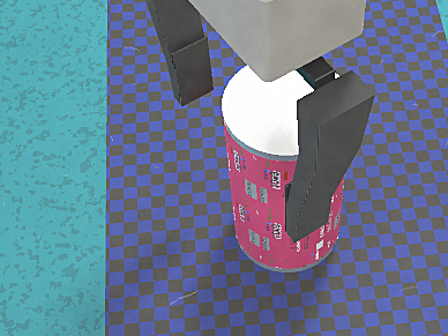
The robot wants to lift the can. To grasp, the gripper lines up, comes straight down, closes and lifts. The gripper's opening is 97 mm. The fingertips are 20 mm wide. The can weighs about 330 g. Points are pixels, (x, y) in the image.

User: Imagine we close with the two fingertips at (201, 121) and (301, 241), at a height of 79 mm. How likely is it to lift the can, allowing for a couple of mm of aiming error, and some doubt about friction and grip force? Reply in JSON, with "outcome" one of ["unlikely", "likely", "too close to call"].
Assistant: {"outcome": "too close to call"}
